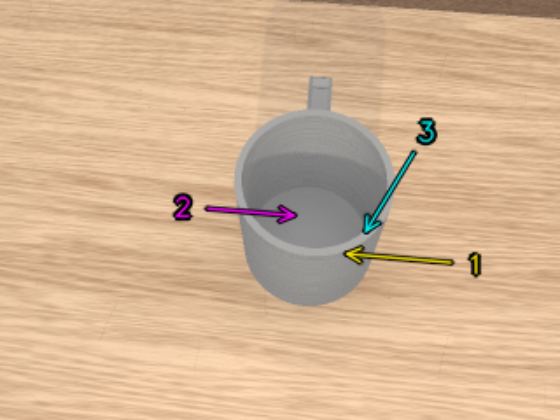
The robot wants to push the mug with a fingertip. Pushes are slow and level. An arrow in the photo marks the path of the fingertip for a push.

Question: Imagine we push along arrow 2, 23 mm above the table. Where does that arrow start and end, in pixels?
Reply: From (207, 208) to (293, 215)

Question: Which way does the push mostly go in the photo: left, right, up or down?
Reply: right

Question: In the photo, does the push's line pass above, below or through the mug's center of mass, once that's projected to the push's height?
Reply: Through it

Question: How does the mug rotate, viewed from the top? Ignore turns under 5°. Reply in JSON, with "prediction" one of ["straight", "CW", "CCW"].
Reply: {"prediction": "straight"}
